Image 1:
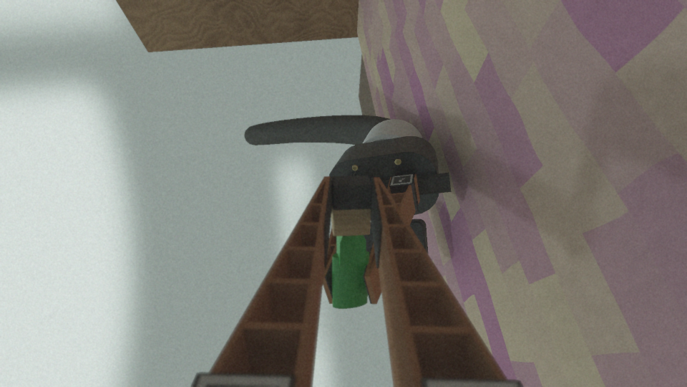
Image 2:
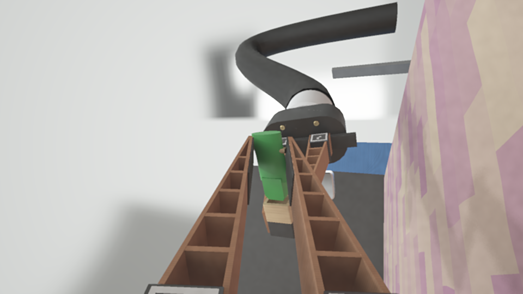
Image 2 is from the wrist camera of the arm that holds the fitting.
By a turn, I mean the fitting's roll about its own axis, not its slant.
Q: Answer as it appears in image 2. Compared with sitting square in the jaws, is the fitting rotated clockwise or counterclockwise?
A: Clockwise
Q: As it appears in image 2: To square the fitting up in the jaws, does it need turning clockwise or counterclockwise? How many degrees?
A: 28 deg counterclockwise
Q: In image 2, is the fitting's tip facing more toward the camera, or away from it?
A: Away
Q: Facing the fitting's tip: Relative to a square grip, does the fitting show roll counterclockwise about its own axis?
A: Yes
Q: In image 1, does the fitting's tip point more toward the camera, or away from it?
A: Toward
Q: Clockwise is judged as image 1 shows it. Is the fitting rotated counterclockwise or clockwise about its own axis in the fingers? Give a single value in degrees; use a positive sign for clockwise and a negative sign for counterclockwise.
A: -28
